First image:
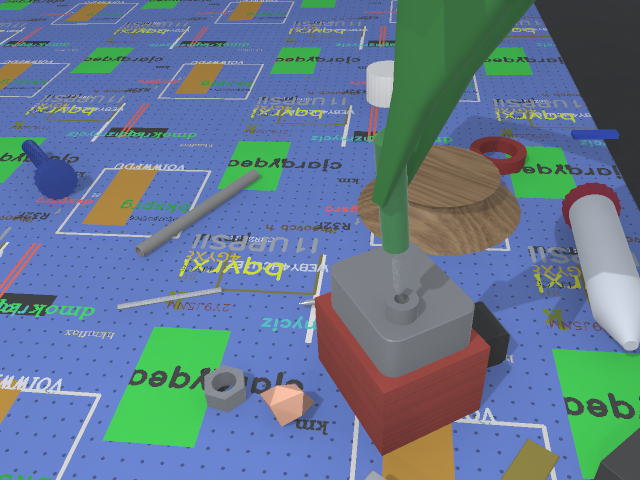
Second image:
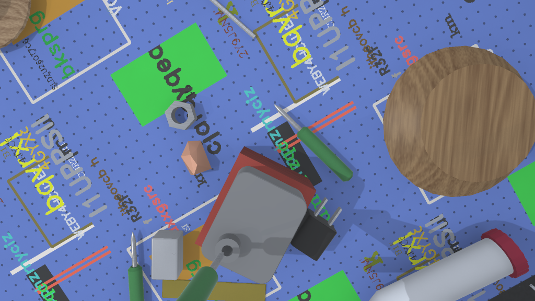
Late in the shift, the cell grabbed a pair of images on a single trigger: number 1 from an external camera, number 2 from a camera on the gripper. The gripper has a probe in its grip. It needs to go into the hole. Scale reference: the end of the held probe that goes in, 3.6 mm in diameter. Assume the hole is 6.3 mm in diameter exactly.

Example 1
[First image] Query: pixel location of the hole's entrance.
[401, 298]
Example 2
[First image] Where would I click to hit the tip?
[398, 295]
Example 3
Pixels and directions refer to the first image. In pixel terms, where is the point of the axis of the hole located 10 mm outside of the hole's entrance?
[402, 280]
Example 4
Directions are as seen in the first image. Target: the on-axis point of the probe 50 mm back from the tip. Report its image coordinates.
[393, 201]
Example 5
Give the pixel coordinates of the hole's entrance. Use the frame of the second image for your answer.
[227, 250]
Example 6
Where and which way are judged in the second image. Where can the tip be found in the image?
[223, 252]
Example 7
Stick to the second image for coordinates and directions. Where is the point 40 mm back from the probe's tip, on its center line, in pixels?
[199, 289]
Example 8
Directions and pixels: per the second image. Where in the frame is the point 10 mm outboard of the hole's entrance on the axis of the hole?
[225, 258]
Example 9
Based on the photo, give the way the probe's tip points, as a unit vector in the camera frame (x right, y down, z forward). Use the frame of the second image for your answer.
[0.13, -0.08, 0.99]
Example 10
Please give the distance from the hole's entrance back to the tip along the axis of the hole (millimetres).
3.2 mm
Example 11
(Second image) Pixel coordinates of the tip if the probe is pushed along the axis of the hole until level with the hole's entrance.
[223, 250]
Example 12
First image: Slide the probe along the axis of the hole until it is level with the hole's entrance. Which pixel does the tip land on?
[398, 300]
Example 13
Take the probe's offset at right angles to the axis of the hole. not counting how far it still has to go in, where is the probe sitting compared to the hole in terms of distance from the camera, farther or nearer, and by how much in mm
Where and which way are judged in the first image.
nearer, 1.4 mm
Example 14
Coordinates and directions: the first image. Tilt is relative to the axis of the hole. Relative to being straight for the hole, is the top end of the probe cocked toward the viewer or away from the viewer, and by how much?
Toward the viewer, 7°
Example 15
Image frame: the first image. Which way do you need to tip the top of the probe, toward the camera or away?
away
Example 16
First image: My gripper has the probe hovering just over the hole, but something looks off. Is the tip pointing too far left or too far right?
Too far right.
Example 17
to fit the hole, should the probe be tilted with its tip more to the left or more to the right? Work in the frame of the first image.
left
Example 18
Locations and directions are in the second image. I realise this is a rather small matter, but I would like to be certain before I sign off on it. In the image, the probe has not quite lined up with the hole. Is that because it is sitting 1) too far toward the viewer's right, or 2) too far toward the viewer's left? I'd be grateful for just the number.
2
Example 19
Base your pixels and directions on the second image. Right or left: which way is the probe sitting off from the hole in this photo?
left
